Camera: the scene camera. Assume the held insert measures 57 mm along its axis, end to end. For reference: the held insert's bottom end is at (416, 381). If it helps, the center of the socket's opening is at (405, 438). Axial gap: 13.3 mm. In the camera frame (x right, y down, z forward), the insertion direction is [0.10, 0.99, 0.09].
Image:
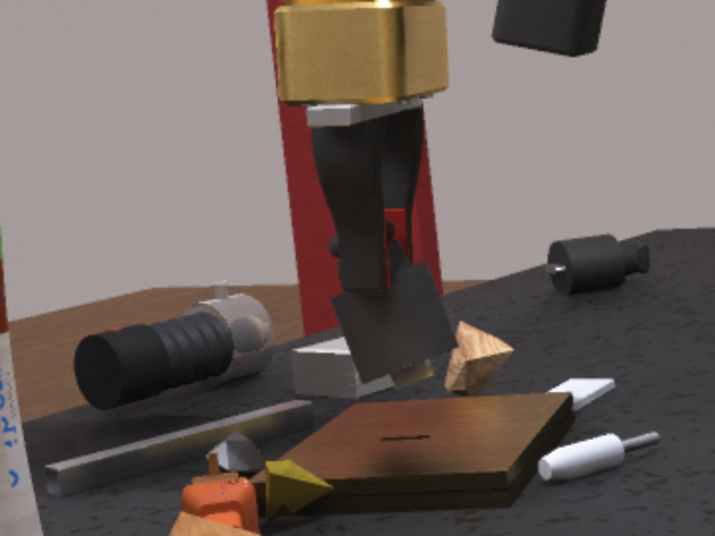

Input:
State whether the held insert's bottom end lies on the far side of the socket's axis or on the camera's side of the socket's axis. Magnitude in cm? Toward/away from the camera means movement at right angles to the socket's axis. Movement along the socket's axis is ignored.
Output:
Hard to tell from this view: somewhere between 2.00 cm to the far side and 3.30 cm to the far side. I'd look again from closer, or from another side.
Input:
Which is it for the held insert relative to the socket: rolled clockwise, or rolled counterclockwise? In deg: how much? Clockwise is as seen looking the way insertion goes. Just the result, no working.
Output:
Clockwise, 16°
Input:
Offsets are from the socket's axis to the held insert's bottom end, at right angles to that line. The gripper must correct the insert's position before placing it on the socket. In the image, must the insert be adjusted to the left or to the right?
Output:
To the left
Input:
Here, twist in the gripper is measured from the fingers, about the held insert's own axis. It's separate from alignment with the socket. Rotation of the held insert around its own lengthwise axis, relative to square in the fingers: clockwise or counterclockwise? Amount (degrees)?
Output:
Clockwise, 17°
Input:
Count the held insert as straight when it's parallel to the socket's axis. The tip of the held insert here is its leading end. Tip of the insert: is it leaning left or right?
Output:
Right.
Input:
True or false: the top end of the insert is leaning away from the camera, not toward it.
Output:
True
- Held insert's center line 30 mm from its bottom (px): (385, 299)
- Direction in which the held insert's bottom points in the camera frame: [0.36, 0.93, -0.07]
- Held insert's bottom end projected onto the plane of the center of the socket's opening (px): (421, 419)
